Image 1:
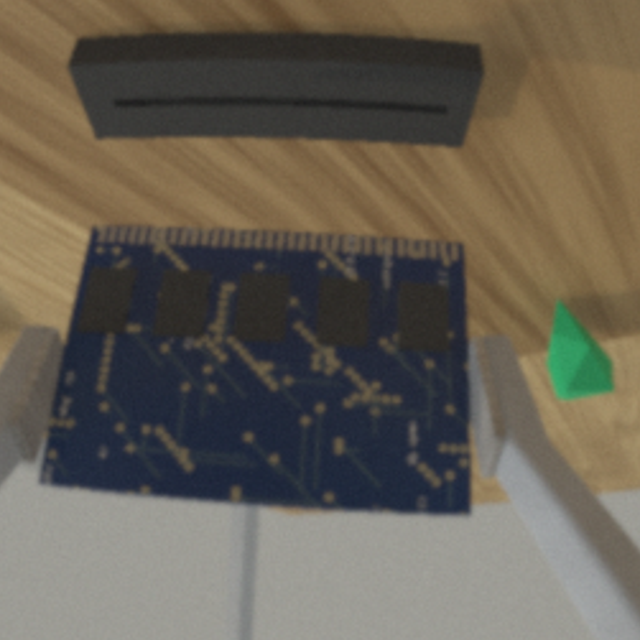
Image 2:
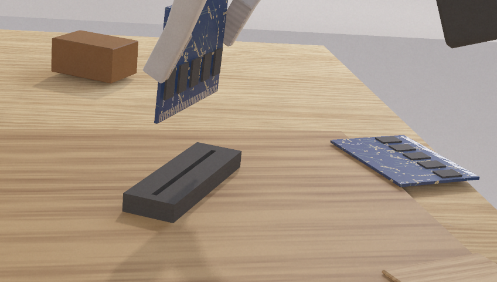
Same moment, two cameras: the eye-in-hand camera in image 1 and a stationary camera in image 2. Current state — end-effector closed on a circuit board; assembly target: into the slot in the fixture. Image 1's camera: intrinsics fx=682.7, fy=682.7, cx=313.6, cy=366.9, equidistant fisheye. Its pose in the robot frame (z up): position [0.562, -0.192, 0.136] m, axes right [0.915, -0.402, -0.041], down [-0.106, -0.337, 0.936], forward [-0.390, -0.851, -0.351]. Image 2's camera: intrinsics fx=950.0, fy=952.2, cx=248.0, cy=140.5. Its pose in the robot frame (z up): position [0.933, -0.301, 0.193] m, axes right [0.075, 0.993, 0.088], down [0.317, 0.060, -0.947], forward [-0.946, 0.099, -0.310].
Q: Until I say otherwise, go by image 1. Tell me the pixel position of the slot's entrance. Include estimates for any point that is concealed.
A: (278, 101)
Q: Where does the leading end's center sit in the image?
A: (274, 232)
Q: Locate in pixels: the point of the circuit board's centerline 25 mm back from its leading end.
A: (261, 355)
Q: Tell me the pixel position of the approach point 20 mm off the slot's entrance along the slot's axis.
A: (271, 176)
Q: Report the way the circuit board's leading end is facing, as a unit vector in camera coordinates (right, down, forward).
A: [0.06, -0.92, 0.38]
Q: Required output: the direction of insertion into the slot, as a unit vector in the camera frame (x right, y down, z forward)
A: [0.04, -0.94, 0.35]
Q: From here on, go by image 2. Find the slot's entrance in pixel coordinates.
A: (186, 171)
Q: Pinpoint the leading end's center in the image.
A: (188, 106)
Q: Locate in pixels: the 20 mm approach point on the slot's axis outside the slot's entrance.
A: (188, 131)
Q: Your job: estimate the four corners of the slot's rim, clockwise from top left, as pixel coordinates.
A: (151, 193), (211, 150), (216, 151), (157, 195)
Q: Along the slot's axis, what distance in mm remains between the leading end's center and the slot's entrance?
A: 32.3 mm
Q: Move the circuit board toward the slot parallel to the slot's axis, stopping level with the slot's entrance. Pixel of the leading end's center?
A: (183, 171)
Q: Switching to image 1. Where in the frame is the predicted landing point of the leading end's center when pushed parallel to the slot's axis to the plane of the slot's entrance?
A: (285, 104)
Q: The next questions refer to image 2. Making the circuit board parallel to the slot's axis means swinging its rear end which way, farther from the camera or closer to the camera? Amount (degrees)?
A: 0.4° closer
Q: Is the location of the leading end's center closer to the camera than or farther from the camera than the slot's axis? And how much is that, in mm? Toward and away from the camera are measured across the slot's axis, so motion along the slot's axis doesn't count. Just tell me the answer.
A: 1.1 mm closer
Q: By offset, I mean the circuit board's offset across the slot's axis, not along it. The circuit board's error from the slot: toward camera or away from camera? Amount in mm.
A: Toward camera, 1.1 mm.
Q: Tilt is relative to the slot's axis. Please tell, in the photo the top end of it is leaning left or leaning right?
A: right
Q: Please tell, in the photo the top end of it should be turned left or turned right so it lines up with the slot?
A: left
